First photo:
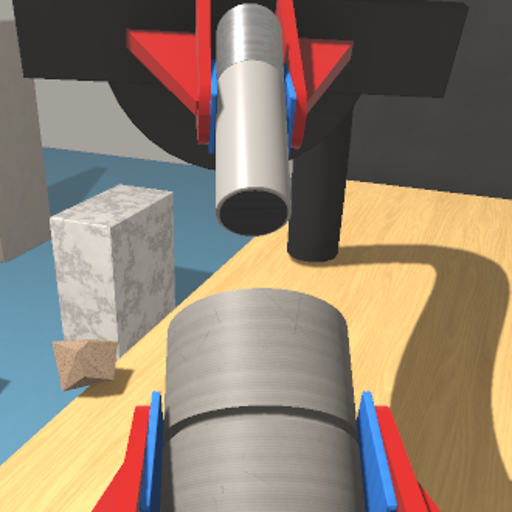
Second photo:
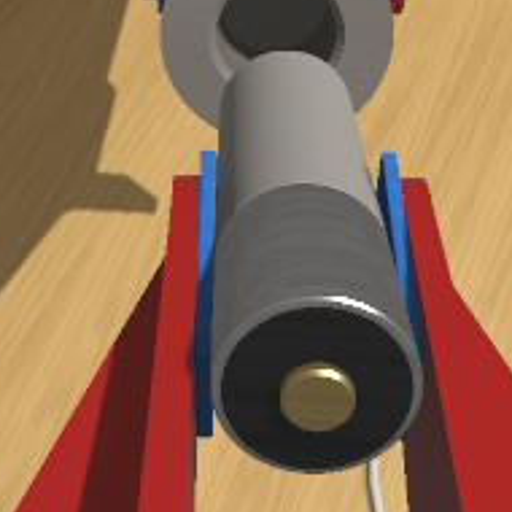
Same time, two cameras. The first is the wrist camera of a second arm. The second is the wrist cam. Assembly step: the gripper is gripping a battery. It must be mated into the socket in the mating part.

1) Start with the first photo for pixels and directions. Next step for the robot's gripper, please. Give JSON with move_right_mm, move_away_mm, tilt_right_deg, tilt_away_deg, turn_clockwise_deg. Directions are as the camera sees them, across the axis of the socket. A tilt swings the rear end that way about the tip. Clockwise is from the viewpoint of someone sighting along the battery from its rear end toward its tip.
{"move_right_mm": 0.0, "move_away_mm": 0.0, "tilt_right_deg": 0, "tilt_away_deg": 0, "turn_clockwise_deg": 0}
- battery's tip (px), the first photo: (253, 214)
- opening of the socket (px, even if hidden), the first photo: (256, 336)
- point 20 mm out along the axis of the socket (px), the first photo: (254, 240)
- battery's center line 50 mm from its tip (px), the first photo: (248, 33)
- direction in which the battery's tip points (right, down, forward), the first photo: [0.00, 0.90, -0.43]
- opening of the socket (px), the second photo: (276, 37)
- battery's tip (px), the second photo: (285, 111)
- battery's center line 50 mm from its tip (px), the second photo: (316, 391)
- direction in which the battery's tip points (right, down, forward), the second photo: [0.02, -0.37, 0.93]
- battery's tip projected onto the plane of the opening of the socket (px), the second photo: (276, 37)
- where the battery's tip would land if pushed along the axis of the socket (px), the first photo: (256, 336)
